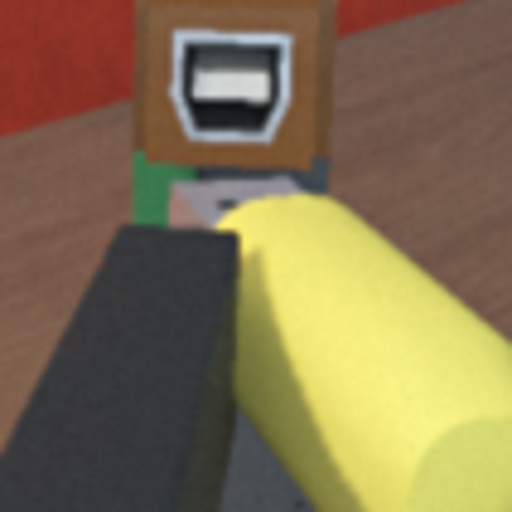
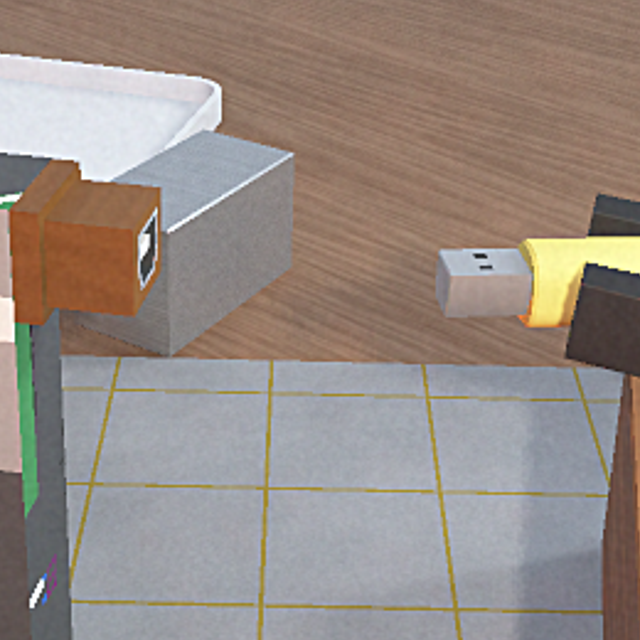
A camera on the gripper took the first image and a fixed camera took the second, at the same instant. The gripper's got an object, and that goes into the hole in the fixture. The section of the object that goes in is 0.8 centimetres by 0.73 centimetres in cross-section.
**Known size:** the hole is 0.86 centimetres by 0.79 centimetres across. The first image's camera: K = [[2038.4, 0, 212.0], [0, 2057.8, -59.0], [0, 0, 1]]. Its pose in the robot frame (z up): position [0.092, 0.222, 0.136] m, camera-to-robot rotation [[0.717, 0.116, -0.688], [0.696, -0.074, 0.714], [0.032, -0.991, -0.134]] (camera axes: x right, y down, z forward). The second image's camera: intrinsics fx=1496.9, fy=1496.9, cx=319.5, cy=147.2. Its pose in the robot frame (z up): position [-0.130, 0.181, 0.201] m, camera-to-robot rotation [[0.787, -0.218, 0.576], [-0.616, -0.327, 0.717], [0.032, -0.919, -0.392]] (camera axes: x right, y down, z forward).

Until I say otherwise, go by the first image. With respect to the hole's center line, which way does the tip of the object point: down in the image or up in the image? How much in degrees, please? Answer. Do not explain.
1 deg up
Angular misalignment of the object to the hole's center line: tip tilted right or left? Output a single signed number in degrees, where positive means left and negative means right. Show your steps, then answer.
Tip at (226, 234)
30 mm back along its center line: (387, 402)
If it were straight, that would be at (211, 395)
The difference has a component of 176.2 px right
At about 19.41 px/mm, that's 176.2 / 19.41 = 9.1 mm
Its tail end leans asin(9.1 / 30) = 18° that way, so its tip points left
=> +18
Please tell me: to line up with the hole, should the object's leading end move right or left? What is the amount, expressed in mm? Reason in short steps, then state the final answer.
Tip at (226, 234), hole at (230, 87)
Gap along the axis ≈ 43.0 mm
Pushed straight in, it lands at (240, 97)
Its miss has a component of 9.3 px right
Scale that way ≈ 11.52 px/mm
Offset = 9.3 / 11.52 = 0.8 mm
=> 0.8 mm left
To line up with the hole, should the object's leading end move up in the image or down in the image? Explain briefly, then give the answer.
Tip at (226, 234), hole at (230, 87)
Gap along the axis ≈ 43.0 mm
Pushed straight in, it lands at (240, 97)
Its miss has a component of 9.9 px down in the image
Scale that way ≈ 11.42 px/mm
Offset = 9.9 / 11.42 = 0.9 mm
=> up
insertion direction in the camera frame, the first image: [0.03, -0.13, 0.99]
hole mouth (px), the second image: (147, 250)
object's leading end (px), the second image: (441, 285)
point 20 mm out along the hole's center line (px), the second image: (282, 265)
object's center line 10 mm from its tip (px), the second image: (510, 283)
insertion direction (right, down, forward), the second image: [-0.99, -0.10, 0.14]
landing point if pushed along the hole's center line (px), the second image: (149, 253)
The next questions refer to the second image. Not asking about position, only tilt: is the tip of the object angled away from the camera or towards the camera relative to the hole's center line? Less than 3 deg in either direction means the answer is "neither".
towards
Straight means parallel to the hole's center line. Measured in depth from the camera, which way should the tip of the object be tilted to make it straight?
Away from the camera
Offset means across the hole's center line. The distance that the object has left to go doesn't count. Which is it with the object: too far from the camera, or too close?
Too far from the camera, 1.1 mm.
